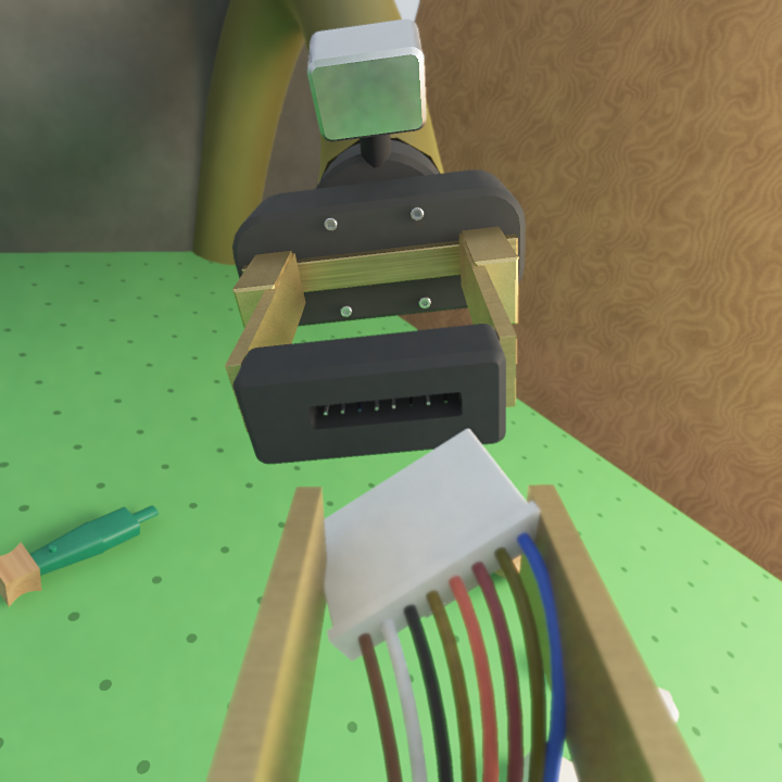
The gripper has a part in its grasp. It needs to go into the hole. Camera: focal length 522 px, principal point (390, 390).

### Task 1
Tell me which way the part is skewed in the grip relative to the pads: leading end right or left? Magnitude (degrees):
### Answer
17° left

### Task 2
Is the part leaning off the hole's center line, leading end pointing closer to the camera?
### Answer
No

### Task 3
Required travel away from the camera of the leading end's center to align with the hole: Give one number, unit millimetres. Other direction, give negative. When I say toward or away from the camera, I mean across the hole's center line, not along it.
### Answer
0.1

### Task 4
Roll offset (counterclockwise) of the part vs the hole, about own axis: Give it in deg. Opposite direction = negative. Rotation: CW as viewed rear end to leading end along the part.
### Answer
21

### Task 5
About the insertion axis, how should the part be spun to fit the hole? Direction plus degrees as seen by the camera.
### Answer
CW 21°

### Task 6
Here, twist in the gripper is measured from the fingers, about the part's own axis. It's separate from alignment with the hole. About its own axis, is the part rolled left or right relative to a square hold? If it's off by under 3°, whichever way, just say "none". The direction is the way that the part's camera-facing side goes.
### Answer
Left
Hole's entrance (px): (385, 411)
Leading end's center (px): (395, 487)
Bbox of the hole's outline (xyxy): [306, 391, 462, 430]
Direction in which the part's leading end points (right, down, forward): [-0.29, -0.47, 0.84]
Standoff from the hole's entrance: 26.6 mm
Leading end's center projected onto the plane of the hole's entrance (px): (394, 410)
